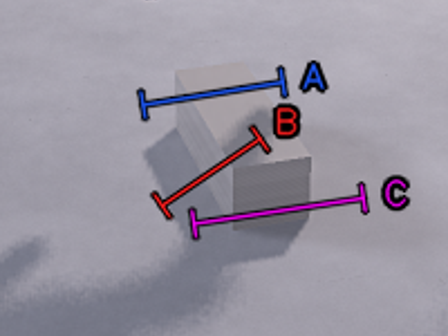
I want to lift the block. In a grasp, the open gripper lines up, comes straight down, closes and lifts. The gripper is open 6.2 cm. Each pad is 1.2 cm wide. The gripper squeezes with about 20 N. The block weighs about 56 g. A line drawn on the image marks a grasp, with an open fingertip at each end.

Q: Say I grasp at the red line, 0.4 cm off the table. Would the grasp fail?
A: Yes.
